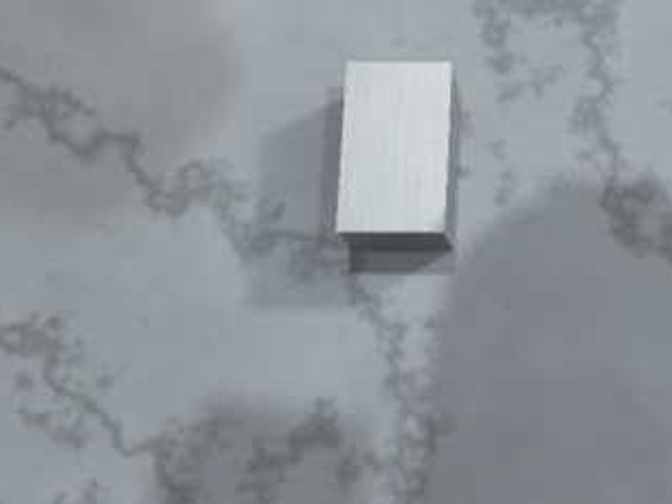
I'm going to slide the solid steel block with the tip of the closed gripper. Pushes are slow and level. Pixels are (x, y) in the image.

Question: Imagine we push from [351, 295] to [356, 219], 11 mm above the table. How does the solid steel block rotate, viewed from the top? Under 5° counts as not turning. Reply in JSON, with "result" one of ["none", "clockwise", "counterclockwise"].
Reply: {"result": "clockwise"}
